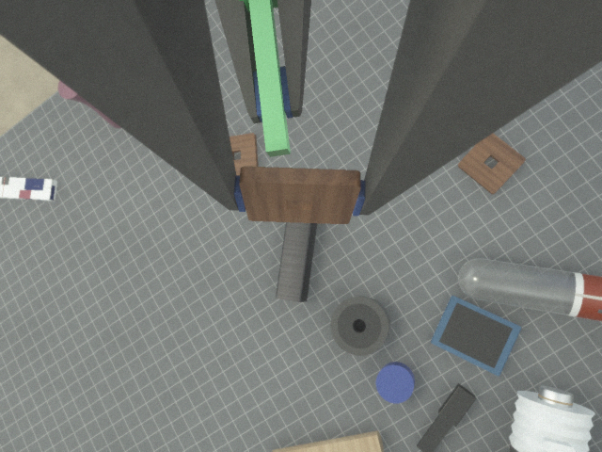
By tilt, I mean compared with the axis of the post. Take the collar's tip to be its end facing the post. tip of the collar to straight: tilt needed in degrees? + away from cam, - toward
-11°

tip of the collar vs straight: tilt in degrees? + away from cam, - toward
+11°

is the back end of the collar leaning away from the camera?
no

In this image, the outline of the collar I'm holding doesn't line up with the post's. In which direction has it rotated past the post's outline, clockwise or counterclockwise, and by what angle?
Clockwise, 9°.

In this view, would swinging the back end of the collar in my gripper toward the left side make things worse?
Yes

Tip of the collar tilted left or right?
Right

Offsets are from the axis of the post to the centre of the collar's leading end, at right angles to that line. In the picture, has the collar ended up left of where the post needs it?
No

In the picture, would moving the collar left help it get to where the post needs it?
Yes
